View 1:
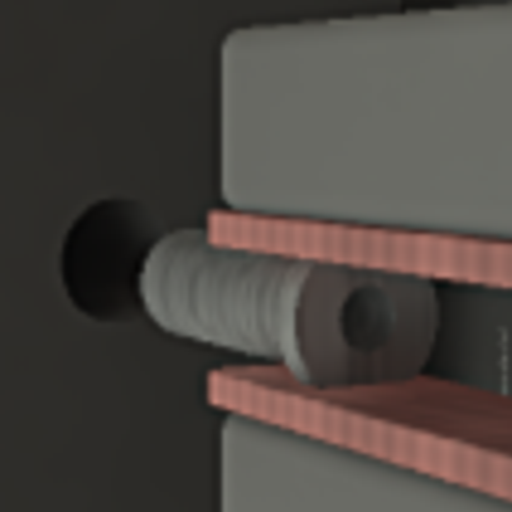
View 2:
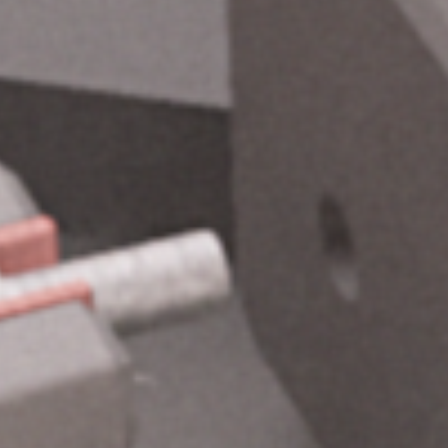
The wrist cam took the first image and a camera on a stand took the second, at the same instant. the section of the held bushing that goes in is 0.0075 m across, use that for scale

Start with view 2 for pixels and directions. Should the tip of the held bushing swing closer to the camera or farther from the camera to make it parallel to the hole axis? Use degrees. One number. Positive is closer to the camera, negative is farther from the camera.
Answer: 0
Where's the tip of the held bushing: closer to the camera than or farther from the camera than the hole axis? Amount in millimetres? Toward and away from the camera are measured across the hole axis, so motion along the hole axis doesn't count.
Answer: Farther, 1 mm
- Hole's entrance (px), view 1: (117, 260)
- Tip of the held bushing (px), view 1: (188, 281)
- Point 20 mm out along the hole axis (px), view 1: (246, 286)
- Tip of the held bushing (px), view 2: (215, 273)
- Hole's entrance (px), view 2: (338, 245)
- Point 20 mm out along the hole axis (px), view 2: (127, 295)
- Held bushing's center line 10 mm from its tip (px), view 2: (109, 298)
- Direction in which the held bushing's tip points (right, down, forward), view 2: [0.91, -0.25, 0.33]
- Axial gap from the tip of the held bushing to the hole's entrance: 12 mm
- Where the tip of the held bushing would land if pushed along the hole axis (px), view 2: (336, 244)
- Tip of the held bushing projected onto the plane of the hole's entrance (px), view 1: (119, 267)
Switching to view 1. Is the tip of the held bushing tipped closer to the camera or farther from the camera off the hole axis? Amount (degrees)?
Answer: 0°
